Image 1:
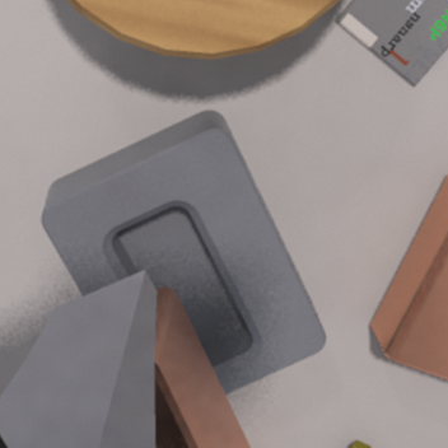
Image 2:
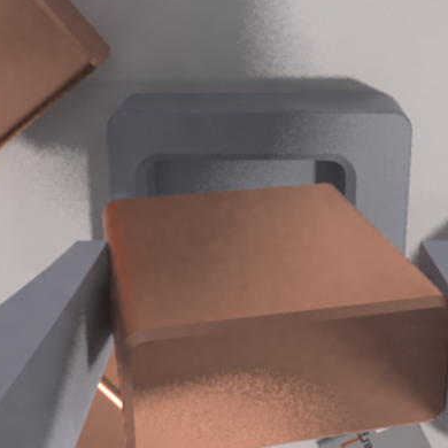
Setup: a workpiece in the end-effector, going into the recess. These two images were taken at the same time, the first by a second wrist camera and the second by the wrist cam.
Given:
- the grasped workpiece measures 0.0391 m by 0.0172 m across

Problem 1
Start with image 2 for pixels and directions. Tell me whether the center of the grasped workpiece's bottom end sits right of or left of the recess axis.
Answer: left

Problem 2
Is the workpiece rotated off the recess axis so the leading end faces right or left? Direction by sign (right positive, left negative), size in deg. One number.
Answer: -13.8

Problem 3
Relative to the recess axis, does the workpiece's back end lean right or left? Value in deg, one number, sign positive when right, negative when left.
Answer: 13.8

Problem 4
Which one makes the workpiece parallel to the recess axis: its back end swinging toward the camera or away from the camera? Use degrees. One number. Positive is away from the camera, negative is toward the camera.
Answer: 1.7

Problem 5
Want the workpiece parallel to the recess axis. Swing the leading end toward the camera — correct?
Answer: yes

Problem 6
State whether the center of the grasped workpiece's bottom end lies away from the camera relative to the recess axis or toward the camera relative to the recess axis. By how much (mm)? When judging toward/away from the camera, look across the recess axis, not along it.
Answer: toward, 5.0 mm

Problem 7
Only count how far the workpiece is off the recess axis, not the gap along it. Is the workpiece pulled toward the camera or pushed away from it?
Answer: pulled
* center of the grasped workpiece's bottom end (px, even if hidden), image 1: [174, 389]
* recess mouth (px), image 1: [184, 297]
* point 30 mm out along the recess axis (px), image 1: [193, 368]
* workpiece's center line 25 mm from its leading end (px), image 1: [165, 442]
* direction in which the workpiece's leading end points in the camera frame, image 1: [0.01, -0.08, 1.00]
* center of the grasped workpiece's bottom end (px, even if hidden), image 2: [224, 238]
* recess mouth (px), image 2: [245, 207]
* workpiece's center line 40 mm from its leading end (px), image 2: [287, 362]
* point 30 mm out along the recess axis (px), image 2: [240, 269]
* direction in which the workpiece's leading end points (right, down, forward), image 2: [-0.24, -0.29, 0.93]
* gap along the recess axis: 29.3 mm
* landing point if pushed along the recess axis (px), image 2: [231, 182]
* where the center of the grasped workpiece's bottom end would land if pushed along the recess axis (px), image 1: [168, 317]
